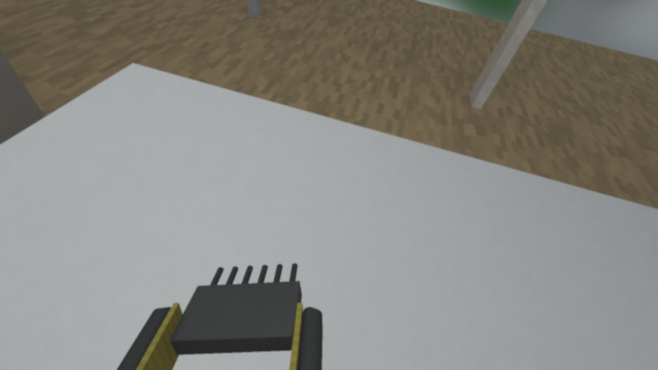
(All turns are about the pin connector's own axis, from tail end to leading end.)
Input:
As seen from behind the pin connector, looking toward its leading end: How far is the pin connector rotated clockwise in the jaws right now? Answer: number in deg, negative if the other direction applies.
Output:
-4
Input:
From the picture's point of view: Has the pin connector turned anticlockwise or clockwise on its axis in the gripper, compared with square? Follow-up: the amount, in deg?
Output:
4° anticlockwise
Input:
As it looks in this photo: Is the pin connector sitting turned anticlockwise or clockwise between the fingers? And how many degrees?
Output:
4° anticlockwise
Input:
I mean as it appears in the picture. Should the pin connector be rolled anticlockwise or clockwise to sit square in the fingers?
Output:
Clockwise
